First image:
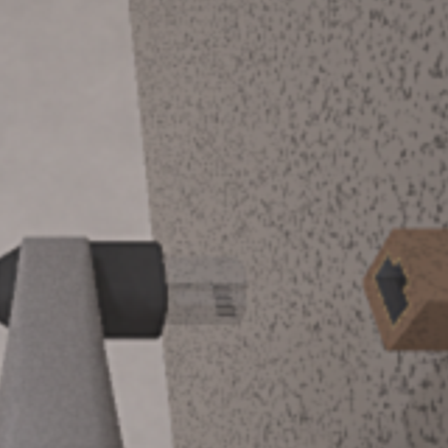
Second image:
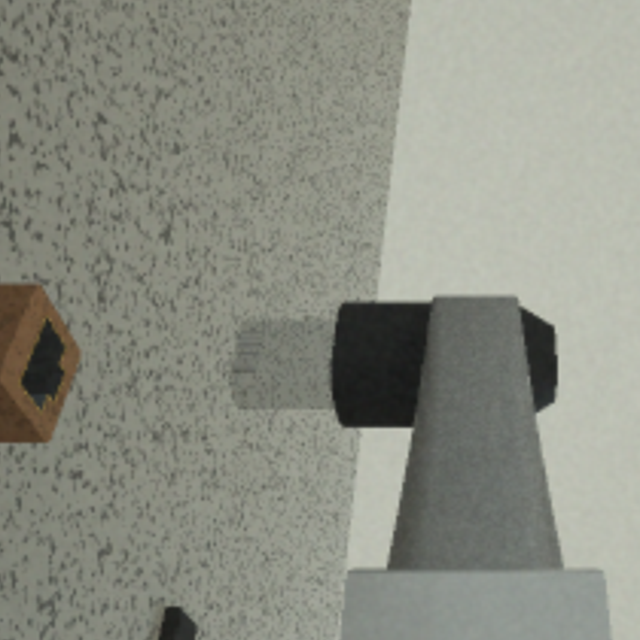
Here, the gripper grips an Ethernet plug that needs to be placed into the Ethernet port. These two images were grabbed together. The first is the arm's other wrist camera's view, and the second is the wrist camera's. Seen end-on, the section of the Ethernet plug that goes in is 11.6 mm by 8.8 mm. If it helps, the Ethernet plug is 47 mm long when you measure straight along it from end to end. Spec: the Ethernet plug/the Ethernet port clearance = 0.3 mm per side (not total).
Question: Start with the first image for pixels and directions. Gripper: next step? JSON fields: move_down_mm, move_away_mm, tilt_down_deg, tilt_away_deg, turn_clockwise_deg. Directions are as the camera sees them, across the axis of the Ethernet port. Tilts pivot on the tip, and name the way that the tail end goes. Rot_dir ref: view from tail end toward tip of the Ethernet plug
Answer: {"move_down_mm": 0.0, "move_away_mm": 0.0, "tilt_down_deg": 0, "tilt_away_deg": 0, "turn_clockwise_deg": 0}
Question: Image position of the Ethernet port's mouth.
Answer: (390,290)
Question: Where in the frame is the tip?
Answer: (239,290)
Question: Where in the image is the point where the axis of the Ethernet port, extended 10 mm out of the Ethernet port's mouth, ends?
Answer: (338,290)
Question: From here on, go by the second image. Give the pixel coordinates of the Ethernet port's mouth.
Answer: (43,364)
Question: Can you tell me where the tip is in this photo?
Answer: (239,364)
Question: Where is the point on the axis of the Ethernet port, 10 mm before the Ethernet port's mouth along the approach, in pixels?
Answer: (111,364)
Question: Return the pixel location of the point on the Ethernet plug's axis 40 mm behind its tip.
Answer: (509,364)
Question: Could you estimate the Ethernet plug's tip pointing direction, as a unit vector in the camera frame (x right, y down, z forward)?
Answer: [-1.00, 0.00, 0.00]
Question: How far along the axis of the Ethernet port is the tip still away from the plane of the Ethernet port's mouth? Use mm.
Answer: 29 mm
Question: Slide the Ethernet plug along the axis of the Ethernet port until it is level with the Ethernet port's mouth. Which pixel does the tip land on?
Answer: (43,364)
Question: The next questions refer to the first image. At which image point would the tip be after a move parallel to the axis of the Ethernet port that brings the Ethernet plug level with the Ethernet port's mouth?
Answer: (390,290)
